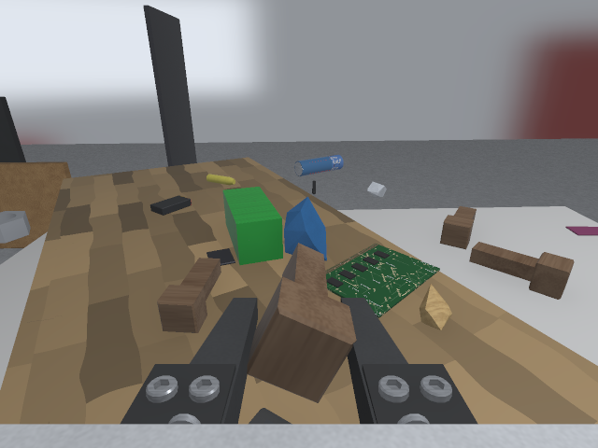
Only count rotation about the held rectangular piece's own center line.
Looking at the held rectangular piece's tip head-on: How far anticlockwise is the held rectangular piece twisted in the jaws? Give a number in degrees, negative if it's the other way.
25

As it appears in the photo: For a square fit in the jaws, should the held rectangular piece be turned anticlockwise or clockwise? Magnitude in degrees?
25 degrees anticlockwise

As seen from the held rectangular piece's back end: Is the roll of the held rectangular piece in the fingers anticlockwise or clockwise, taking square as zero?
Clockwise
